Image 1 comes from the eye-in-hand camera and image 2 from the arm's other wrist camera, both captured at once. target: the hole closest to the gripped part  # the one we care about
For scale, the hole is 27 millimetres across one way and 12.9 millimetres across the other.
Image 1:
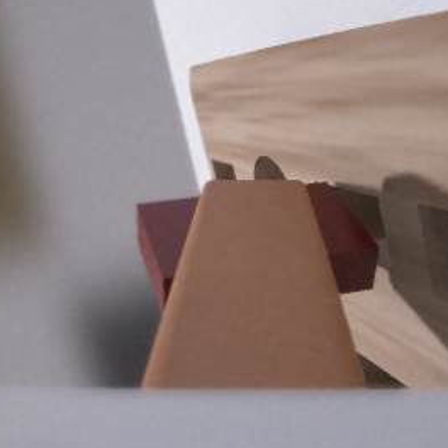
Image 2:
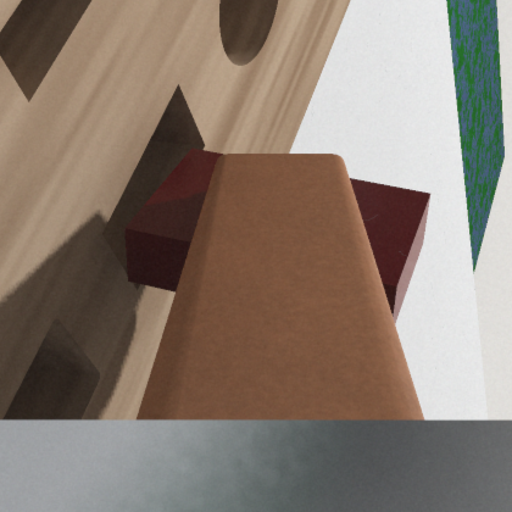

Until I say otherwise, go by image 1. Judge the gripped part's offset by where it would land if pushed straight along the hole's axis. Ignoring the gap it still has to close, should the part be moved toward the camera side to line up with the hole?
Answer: No
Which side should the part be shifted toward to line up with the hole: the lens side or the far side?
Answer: the far side
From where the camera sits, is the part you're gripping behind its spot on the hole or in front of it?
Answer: In front
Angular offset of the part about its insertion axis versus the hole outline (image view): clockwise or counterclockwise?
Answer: clockwise
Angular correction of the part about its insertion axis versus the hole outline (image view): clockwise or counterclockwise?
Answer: counterclockwise
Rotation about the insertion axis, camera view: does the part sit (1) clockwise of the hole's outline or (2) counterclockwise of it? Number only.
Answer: 1
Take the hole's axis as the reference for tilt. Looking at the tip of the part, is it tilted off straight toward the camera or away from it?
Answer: Away
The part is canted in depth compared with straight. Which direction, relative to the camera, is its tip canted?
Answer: Away from the camera
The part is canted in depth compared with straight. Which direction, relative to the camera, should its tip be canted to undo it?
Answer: Toward the camera
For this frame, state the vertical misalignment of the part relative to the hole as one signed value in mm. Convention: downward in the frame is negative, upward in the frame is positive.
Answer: -1.5 mm
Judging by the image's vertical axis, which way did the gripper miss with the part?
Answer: Down
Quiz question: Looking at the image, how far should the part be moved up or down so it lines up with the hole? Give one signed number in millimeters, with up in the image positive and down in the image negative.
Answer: +1.5 mm
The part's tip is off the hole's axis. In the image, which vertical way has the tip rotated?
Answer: Down
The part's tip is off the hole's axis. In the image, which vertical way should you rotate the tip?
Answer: Up
